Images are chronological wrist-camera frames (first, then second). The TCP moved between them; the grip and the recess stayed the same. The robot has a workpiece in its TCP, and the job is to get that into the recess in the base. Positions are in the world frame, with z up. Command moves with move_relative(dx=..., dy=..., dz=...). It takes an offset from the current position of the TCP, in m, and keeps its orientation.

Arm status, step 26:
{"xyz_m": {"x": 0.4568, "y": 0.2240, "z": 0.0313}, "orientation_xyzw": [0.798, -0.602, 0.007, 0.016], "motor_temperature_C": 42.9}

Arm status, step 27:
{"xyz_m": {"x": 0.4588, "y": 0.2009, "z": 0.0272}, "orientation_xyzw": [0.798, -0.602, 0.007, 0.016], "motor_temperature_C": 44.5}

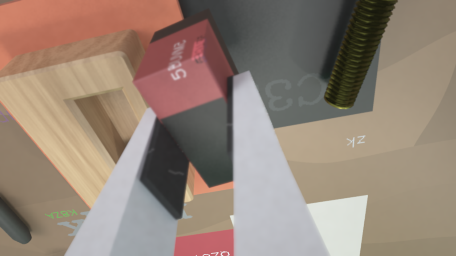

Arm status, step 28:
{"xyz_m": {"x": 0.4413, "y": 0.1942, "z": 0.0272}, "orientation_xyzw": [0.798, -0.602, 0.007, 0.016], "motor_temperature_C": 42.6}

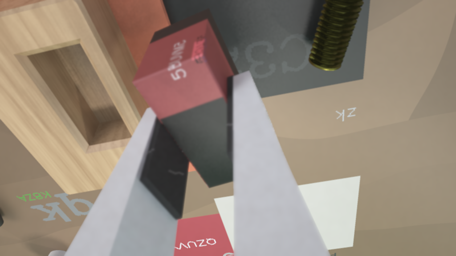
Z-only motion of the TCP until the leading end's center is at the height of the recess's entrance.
move_relative(dx=0.0000, dy=0.0000, dz=-0.0030)
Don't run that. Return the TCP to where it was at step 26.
move_relative(dx=0.0155, dy=0.0298, dz=0.0041)
